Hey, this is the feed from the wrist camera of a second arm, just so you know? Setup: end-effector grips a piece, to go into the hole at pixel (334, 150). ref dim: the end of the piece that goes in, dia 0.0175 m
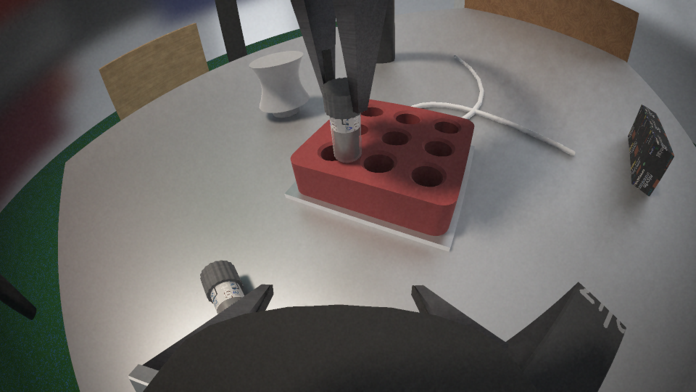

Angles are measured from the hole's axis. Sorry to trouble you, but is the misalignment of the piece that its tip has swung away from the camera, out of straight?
Yes
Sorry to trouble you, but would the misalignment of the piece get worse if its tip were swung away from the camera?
Yes
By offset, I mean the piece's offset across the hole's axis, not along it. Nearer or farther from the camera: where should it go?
farther
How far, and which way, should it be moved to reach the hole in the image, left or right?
8.3 mm left
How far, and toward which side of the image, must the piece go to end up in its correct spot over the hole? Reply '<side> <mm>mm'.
left 8.3mm
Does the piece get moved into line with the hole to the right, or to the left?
left
